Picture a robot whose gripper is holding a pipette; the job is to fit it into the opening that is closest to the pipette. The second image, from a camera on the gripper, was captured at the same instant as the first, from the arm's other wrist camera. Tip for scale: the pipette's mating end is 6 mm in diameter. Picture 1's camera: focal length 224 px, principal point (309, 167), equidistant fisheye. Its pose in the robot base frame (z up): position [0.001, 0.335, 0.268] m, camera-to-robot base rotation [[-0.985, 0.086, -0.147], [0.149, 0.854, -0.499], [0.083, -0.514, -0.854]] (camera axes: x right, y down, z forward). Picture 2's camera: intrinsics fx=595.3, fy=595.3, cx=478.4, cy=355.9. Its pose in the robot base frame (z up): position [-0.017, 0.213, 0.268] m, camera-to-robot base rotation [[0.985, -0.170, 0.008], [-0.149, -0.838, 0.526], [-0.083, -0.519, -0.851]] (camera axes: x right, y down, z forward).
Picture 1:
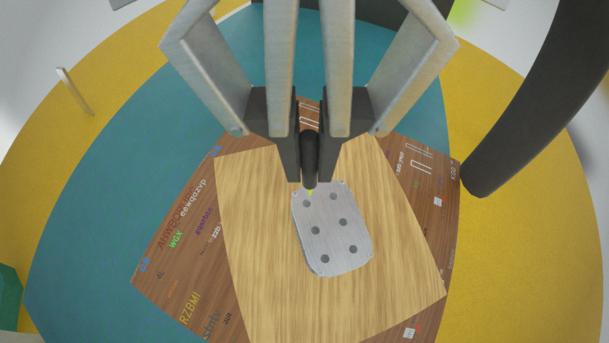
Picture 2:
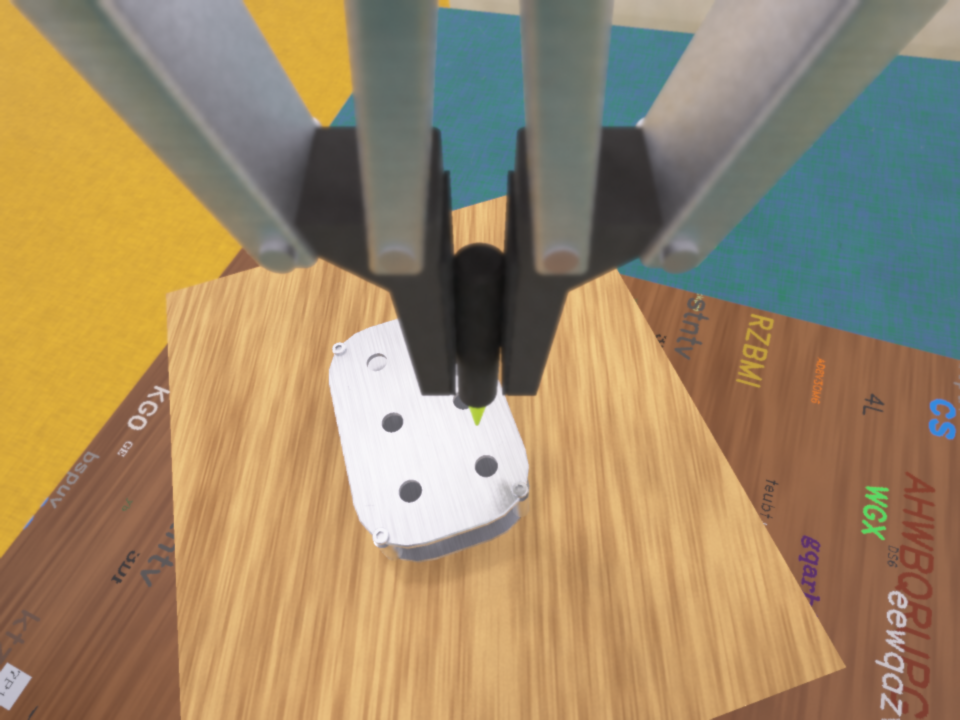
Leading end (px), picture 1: (309, 195)
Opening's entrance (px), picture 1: (306, 203)
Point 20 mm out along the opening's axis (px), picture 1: (308, 192)
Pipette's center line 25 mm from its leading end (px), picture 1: (309, 176)
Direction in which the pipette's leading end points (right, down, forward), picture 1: [0.01, 0.51, 0.86]
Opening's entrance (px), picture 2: (486, 465)
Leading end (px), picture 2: (477, 423)
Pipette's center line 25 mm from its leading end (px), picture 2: (477, 373)
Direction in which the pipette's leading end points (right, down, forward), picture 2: [-0.01, 0.52, 0.85]
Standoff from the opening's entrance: 2.16 cm
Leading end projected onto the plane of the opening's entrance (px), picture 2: (483, 456)
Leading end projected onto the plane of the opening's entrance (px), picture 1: (307, 206)
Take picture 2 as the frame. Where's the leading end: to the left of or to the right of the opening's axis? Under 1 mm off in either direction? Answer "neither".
neither
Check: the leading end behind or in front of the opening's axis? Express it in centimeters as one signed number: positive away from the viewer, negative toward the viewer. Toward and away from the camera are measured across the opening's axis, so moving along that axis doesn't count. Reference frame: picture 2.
0.29
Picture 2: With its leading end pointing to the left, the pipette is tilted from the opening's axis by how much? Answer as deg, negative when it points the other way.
5
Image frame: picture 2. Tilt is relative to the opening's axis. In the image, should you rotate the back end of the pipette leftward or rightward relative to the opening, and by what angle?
Leftward, 5°
